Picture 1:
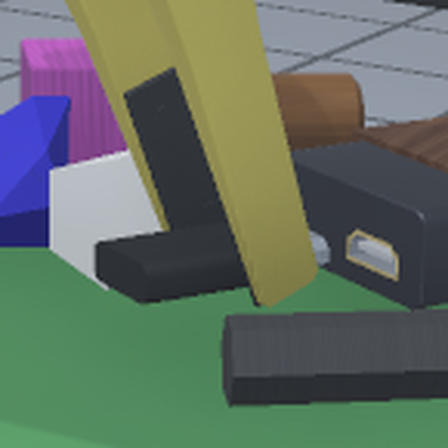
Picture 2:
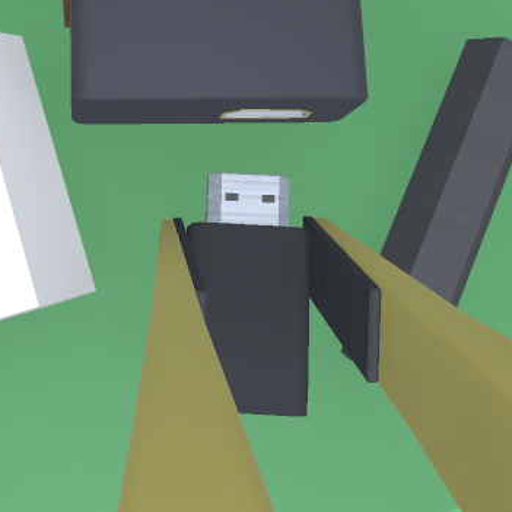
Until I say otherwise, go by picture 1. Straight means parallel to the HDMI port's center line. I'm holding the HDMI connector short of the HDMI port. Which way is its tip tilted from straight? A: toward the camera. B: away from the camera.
A
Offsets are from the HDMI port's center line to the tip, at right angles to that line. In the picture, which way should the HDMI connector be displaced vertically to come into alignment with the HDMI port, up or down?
Down
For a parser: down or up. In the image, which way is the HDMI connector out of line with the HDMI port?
up
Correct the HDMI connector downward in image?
Yes
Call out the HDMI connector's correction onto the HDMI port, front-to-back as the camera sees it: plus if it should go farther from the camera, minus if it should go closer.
-3.0 mm
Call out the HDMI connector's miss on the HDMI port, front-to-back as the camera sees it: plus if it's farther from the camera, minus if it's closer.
+3.0 mm
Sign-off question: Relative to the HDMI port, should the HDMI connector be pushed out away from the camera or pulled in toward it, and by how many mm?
In toward the camera, 3.0 mm
